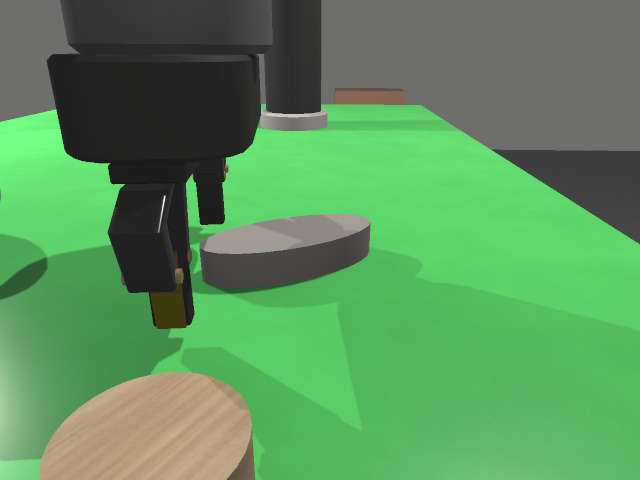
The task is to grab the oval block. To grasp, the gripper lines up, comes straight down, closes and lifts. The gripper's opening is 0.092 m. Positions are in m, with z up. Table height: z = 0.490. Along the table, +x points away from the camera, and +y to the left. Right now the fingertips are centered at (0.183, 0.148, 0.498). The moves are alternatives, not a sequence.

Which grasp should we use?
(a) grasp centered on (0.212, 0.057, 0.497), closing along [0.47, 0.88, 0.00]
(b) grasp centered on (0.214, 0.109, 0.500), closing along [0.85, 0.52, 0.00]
(b)
